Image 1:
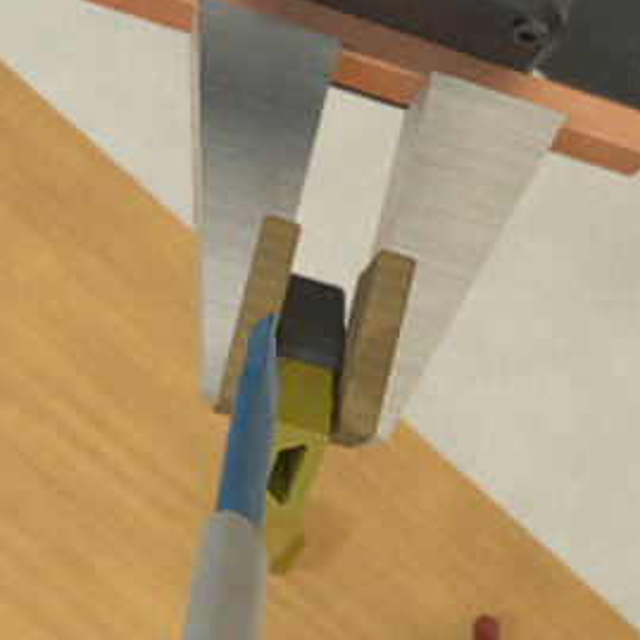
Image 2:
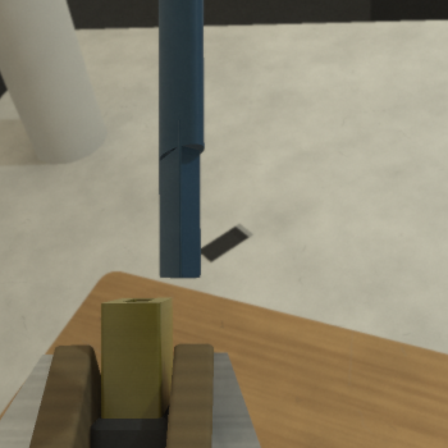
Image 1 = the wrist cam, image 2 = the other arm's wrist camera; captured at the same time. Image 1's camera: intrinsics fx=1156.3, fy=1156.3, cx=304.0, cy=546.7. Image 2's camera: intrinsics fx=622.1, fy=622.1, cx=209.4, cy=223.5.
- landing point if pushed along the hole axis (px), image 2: (181, 307)

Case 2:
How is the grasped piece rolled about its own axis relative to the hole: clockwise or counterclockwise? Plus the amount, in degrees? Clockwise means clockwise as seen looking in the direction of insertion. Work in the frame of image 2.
19.9 degrees counterclockwise

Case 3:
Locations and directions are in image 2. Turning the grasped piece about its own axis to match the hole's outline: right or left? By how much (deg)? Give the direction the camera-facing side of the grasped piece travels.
19.9 degrees left
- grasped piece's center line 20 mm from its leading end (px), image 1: (249, 447)

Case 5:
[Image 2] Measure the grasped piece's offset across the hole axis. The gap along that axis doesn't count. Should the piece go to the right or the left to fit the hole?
It should go to the left.

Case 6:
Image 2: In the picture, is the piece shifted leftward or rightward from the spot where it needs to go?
It's shifted rightward.

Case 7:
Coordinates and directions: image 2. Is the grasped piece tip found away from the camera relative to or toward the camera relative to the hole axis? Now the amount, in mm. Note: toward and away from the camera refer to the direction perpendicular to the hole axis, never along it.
21 mm toward

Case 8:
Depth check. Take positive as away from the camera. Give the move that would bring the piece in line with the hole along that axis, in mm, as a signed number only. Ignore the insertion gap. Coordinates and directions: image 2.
+21
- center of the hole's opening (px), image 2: (139, 300)
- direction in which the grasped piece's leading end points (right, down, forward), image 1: [0.05, -0.67, 0.74]
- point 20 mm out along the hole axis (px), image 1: (274, 572)
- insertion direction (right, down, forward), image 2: [0.02, 1.00, -0.08]
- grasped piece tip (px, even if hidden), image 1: (264, 348)

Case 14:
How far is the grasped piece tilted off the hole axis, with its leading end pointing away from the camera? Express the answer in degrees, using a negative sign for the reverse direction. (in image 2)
0.1
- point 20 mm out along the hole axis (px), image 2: (138, 169)
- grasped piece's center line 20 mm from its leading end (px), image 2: (180, 111)
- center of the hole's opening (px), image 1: (284, 472)
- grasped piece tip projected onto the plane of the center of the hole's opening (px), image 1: (266, 333)
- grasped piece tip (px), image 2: (181, 277)
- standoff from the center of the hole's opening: 3 mm
